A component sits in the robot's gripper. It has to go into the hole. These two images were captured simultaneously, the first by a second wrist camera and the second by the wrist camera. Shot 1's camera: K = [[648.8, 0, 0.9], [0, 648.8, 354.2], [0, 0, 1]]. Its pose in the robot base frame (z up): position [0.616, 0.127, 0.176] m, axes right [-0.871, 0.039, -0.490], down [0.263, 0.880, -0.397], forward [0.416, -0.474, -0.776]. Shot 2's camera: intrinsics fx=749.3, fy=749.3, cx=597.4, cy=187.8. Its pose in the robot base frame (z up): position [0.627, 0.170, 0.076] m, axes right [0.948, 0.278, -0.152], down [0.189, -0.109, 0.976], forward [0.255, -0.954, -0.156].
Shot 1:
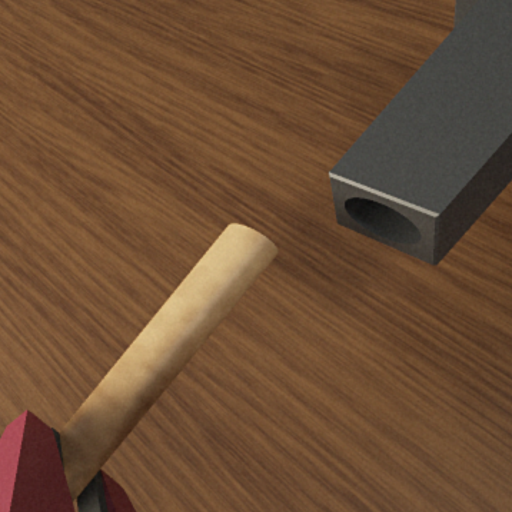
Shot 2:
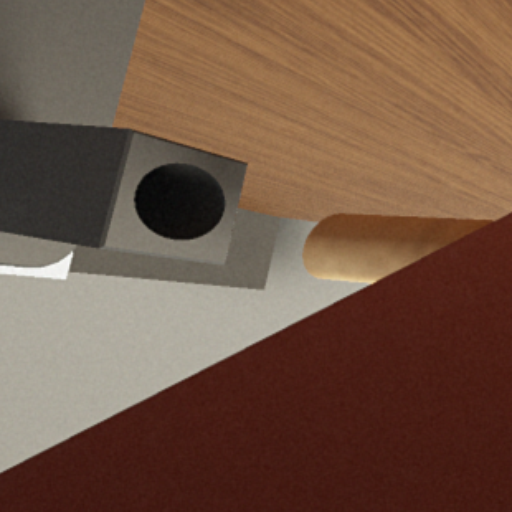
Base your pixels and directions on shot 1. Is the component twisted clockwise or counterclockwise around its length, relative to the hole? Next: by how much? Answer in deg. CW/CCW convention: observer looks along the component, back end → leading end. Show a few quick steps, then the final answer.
Across its leading end, its midline runs from [237, 224] to [267, 254]
Matched to the hole, that would run from [246, 227] to [257, 251]
So it's rolled about 30° counterclockwise
Final answer: 30 deg counterclockwise
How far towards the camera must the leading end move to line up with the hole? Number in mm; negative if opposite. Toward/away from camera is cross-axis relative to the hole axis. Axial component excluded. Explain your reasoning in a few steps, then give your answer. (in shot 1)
Shot 1: leading end at [252, 239], hole at [381, 220]
Shot 2: leading end at [333, 245], hole at [182, 202]
Let g be the gap along the axis, d the offset away from shot 1's camera, and s the offset to the right in shot 1
s ≈ -14.2 mm
In shot 1 it looks 13.7 mm out along the axis: 0.9 g + 0.44 d + 0.03 s = 13.7
In shot 2 it looks 3.5 mm across the axis (down is positive): -0.87 d - 0.5 s = 3.5
Solving: g = 13.7 mm, d = 4.1 mm
Final answer: 4.1
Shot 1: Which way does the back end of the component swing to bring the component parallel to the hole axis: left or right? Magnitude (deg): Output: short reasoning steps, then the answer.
Leading end at [252, 239]
50 mm back along its center line: [75, 455]
If it were straight, that would be at [68, 451]
The difference has a component of 7.2 px right
At about 5.58 px/mm, that's 7.2 / 5.58 = 1.3 mm
Its back end leans asin(1.3 / 50) = 1° that way, so its leading end points left
Final answer: 1 deg left
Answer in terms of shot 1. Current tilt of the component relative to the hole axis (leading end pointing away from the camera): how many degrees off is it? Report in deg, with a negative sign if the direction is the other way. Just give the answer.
-3
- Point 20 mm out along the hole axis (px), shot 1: [301, 312]
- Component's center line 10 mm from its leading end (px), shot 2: [390, 249]
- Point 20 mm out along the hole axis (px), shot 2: [295, 216]
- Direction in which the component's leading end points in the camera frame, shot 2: [-0.92, -0.02, 0.39]
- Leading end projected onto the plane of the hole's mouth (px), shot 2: [263, 235]
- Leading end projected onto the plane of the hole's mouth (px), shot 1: [303, 181]
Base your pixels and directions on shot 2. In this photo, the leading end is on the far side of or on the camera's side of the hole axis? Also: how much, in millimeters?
14.4 mm to the far side
